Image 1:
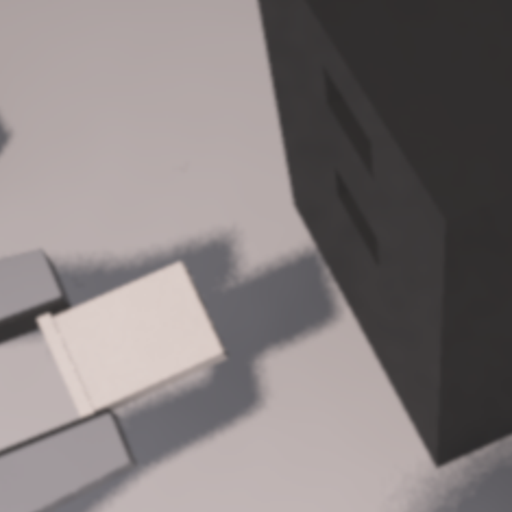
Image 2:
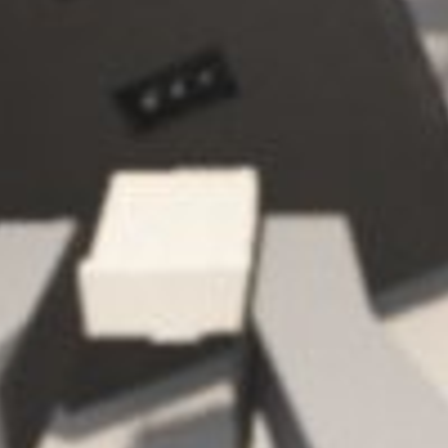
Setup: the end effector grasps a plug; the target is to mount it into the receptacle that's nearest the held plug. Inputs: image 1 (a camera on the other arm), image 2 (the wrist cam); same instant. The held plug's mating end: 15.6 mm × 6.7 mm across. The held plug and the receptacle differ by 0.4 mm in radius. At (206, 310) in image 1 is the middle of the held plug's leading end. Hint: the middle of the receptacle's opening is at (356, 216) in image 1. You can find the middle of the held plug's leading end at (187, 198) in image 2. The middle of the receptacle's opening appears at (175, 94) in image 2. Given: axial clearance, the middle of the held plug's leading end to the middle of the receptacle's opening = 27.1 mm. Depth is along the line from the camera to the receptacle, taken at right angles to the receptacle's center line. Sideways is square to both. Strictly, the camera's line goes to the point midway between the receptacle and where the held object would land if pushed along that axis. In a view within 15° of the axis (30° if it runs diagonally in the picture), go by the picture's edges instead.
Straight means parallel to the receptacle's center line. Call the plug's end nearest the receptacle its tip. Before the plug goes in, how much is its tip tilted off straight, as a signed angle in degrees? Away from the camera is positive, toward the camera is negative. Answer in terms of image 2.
-4°
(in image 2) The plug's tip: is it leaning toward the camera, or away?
toward
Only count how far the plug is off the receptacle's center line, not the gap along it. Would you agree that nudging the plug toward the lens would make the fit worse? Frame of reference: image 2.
No
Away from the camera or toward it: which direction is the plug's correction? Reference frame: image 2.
Toward the camera.
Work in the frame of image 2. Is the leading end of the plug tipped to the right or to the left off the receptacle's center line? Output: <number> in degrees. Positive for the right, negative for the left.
-4
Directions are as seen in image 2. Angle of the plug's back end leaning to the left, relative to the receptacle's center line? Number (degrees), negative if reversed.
-4
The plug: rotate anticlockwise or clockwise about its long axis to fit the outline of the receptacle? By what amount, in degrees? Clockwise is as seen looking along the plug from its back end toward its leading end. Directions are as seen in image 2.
22° anticlockwise
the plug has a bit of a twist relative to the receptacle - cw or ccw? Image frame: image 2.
cw
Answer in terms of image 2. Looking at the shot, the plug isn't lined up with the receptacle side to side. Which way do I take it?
Left
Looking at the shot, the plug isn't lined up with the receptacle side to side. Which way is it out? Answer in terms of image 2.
Right
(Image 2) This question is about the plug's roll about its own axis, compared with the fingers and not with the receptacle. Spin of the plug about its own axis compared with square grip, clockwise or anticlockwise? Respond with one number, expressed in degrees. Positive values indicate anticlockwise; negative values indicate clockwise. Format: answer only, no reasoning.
0
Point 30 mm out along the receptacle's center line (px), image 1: (176, 285)
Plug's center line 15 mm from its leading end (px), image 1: (116, 350)
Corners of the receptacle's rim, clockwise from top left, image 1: (334, 165), (377, 238), (379, 267), (337, 195)
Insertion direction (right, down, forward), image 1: [0.90, -0.38, 0.21]
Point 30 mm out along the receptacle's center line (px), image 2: (143, 169)
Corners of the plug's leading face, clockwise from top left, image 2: (116, 174), (253, 169), (256, 222), (122, 227)
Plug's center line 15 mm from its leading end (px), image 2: (177, 261)
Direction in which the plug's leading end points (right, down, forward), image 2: [-0.04, -0.51, 0.86]
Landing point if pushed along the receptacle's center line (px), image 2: (209, 126)
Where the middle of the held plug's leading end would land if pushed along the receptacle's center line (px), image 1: (364, 248)
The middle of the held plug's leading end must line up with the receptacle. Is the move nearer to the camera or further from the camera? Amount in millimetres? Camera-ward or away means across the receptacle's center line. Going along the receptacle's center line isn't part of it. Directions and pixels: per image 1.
3.5 mm nearer
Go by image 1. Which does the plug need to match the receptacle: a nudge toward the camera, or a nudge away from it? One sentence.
It needs a nudge toward the camera.
